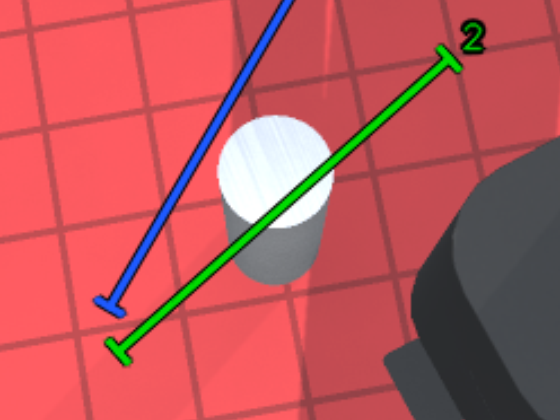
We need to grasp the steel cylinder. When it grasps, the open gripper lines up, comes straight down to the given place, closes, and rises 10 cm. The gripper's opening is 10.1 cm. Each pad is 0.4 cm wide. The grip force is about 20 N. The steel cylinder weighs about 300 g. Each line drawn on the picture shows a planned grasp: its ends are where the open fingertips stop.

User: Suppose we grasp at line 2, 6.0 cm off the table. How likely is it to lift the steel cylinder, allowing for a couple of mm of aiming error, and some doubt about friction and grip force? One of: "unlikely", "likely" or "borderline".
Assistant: likely
